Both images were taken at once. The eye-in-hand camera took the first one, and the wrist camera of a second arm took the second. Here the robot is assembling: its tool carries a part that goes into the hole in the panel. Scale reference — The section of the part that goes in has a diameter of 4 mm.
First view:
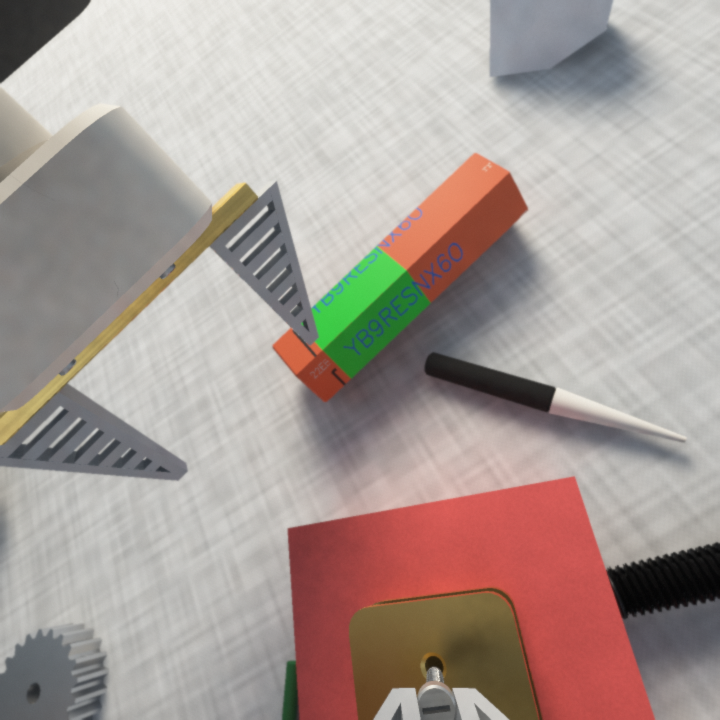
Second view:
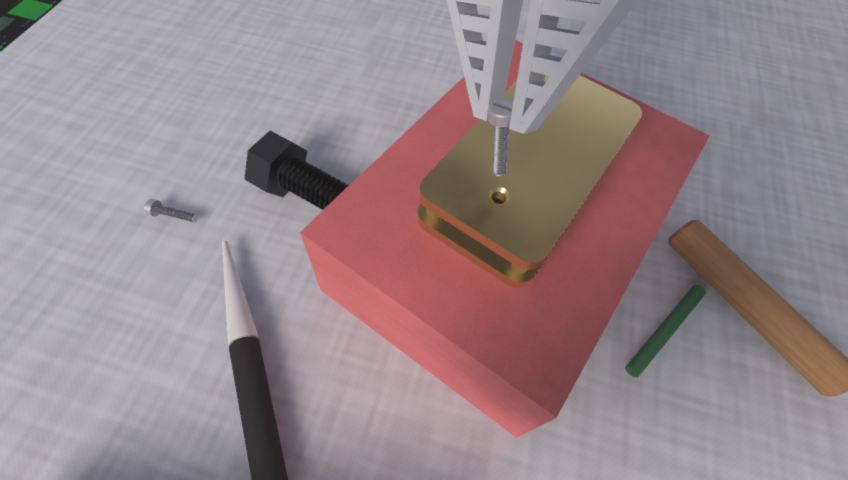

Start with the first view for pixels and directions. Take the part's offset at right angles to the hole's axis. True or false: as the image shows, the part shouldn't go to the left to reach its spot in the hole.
False
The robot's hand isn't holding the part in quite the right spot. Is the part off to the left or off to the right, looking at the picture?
It's off to the right.
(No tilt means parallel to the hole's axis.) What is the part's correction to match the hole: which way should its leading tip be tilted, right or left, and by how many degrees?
Right, 11 degrees
